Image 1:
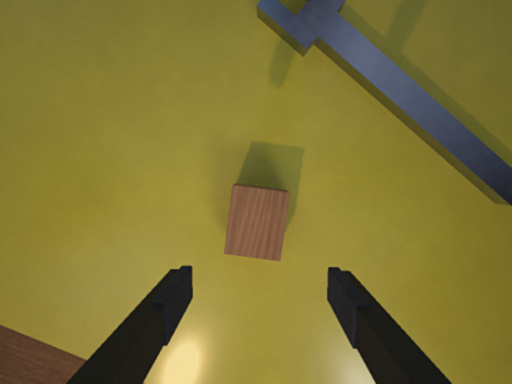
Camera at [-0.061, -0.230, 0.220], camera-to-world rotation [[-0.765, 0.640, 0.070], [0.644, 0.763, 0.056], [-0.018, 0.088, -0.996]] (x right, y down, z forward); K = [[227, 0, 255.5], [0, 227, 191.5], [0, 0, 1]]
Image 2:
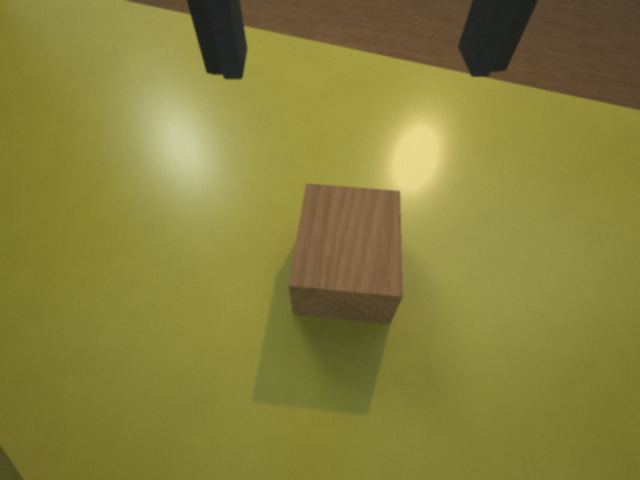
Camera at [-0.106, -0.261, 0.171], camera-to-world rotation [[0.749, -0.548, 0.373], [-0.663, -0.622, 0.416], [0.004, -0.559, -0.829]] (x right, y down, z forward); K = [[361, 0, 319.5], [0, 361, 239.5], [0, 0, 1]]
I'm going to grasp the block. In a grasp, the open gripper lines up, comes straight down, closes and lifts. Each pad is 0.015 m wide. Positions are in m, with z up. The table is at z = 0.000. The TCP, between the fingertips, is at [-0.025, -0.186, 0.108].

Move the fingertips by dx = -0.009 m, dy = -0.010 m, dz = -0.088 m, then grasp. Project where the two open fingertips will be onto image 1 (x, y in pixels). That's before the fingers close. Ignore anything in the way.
[221, 220] and [298, 221]

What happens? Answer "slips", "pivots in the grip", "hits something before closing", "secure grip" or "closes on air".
secure grip
